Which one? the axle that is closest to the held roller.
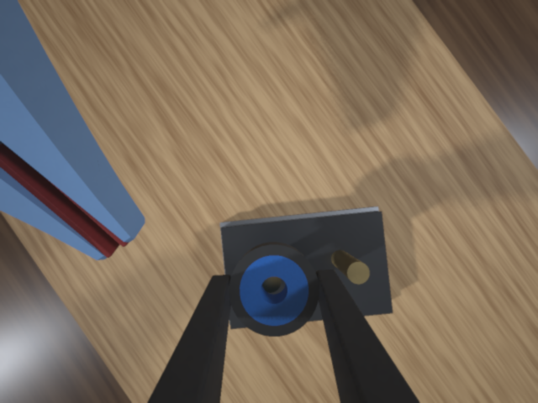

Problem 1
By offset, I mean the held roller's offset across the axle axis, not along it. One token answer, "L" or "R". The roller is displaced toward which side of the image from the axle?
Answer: R

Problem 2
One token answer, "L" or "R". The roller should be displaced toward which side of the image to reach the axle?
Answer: L

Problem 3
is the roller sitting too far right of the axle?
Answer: yes
